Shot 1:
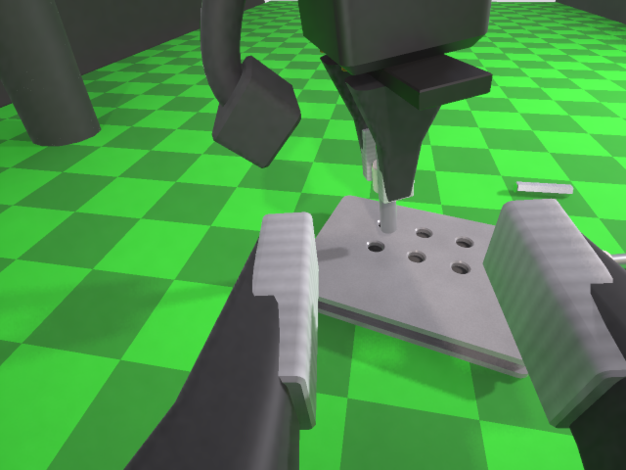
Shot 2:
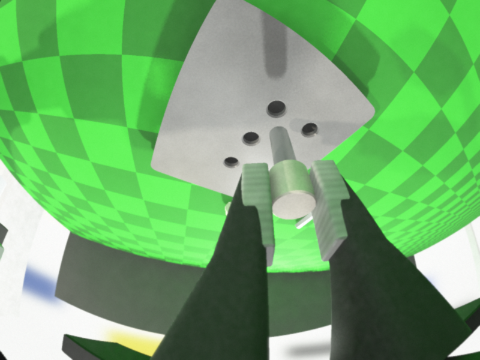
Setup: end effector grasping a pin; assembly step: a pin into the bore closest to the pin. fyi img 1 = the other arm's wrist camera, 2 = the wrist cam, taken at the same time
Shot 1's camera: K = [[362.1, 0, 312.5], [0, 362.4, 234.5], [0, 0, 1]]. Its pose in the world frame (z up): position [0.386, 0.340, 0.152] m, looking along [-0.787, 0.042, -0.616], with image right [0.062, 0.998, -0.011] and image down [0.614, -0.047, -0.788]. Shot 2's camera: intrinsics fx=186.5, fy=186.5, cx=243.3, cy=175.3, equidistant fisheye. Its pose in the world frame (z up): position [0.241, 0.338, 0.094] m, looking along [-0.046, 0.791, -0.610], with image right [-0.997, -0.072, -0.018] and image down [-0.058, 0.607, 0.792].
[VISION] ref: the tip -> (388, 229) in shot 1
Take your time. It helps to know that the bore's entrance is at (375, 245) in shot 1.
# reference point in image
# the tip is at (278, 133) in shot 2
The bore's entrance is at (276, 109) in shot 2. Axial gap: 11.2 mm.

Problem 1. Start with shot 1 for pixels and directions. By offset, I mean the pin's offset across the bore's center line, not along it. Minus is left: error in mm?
6.3 mm

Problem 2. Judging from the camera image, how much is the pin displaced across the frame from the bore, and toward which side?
6.3 mm toward the right

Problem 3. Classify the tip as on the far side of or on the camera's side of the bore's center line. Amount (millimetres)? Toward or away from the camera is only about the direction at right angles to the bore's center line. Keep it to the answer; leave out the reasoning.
Far side, 2.7 mm

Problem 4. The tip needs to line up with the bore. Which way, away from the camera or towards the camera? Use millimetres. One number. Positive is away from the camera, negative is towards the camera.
-2.7

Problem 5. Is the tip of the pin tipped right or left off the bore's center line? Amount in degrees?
Right, 8 degrees

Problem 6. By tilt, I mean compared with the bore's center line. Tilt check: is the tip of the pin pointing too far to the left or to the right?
right

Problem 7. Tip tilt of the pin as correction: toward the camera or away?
As correction, the tip should be tilted 3° toward the camera.

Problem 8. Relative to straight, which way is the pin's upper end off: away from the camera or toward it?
Its upper end is off toward the camera.
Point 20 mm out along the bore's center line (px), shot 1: (378, 218)
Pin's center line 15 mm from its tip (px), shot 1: (388, 208)
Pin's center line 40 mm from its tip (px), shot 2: (292, 198)
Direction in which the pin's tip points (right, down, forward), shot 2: [0.02, -0.69, 0.72]
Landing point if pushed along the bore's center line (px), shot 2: (275, 120)
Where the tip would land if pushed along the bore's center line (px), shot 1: (386, 244)

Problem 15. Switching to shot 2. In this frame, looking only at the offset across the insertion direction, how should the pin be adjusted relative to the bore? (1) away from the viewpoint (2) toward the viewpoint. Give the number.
2
